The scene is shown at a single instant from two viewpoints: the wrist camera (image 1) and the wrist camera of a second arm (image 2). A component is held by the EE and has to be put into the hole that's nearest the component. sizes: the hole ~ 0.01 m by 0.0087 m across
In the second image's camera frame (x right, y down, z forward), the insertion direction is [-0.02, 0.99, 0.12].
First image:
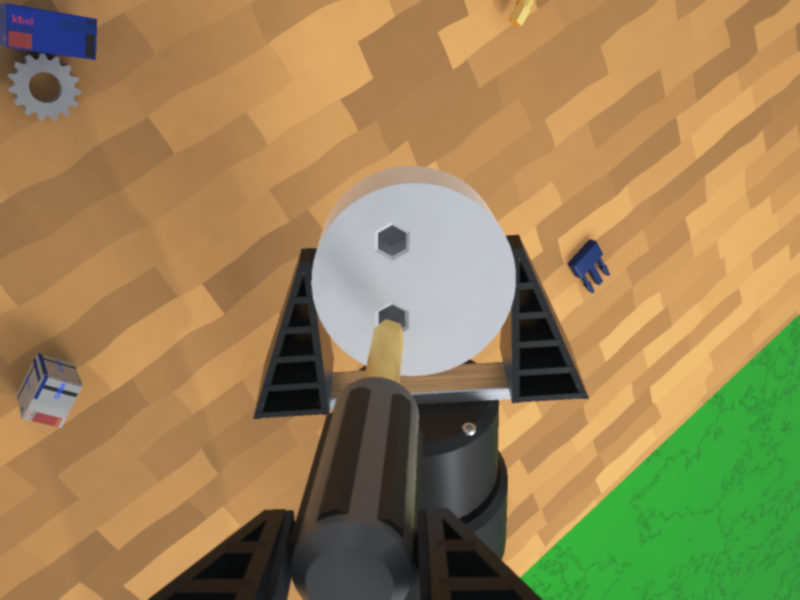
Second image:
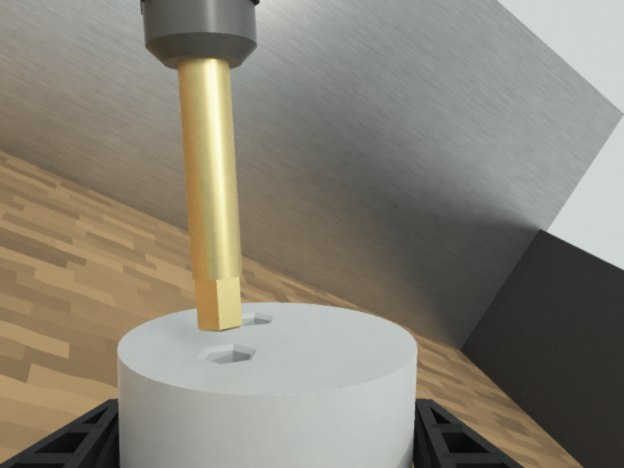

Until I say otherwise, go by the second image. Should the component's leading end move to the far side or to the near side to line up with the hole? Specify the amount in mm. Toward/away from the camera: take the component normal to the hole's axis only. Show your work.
The second image: tip at [220, 326], hole at [227, 353]
The first image: tip at [389, 332], hole at [392, 320]
Let g be the gap along the axis, d the offset away from the second image's camera, and s the offset to the right in the second image
s ≈ -1.4 mm
In the second image it looks 5.2 mm out along the axis: 0.95 g + 0.32 d = 5.2
In the first image it looks 3.8 mm out along the axis: 0.38 g - 0.91 d - 0.17 s = 3.8
Solving: g = 6.0 mm, d = -1.4 mm
=> far side, 1.4 mm

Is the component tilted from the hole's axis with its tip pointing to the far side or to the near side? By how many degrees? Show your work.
If it were straight, the component would be seen about 74° from end-on
It's seen about 76° from end-on
Its back end leans 76 - 74 = 2° to the far side, so its tip points to the near side
=> near side, 2°

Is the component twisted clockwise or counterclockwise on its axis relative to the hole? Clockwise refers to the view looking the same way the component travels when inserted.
counterclockwise

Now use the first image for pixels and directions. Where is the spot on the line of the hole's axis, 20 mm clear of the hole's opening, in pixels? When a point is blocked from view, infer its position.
[393, 346]

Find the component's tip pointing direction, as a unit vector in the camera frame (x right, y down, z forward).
[0.04, -0.33, 0.94]

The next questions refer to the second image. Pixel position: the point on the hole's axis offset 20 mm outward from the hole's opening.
[227, 254]

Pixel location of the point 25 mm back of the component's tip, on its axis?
[212, 198]

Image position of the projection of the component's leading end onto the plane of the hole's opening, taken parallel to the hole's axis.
[220, 356]

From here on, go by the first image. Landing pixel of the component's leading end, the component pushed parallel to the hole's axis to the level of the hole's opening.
[388, 325]

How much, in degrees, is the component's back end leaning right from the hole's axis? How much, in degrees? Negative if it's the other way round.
-4

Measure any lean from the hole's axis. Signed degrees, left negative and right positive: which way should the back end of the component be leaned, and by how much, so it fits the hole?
+4°
